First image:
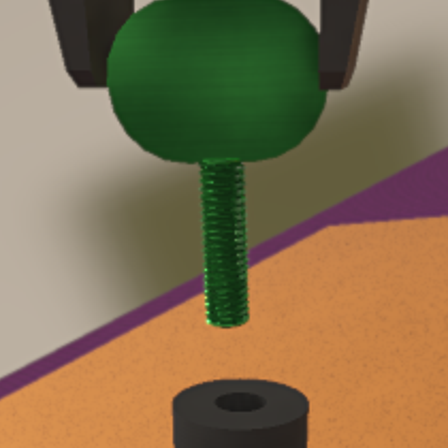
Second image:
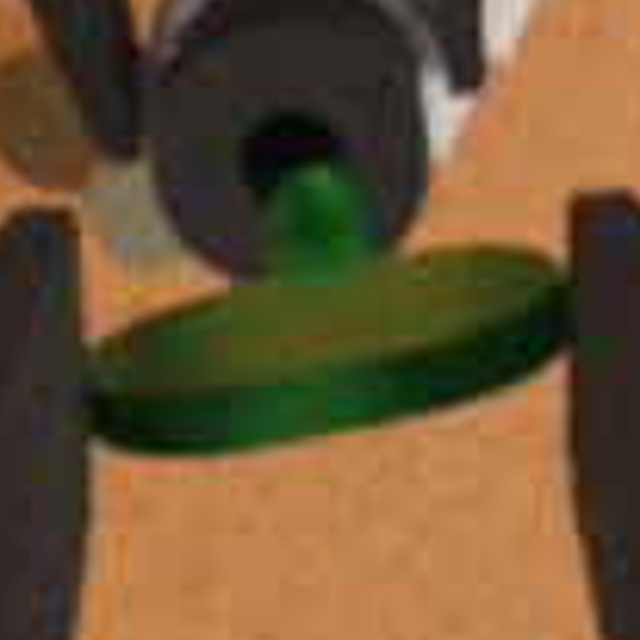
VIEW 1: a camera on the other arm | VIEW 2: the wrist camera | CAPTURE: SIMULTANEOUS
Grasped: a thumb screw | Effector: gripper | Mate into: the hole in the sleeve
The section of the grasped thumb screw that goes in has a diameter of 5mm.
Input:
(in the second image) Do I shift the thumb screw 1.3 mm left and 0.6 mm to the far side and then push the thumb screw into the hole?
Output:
Not yet. Swing the thumb screw's back end 5° to the far side, pivoting on its tip. Then make that move, and slide it straight in.

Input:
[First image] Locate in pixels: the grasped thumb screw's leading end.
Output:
(227,320)

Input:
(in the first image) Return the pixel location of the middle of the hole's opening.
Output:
(240,402)

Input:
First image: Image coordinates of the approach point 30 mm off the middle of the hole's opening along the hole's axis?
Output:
(240,126)

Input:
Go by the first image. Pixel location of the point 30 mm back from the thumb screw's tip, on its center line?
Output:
(216,17)

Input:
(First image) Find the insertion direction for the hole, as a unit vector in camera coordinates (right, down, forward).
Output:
[0.00, 0.91, 0.42]

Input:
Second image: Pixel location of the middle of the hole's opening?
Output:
(291,162)

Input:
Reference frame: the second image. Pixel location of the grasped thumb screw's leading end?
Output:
(316,210)

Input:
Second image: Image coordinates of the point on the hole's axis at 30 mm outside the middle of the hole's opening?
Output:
(290,371)

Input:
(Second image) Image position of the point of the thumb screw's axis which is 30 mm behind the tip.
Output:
(328,387)

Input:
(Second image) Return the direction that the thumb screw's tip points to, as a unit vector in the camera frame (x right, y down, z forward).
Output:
[0.00, -0.19, 0.98]

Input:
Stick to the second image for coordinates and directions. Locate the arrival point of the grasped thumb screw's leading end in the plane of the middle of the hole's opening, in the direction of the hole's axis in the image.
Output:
(314,152)

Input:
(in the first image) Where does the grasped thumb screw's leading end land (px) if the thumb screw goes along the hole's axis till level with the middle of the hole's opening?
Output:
(228,403)
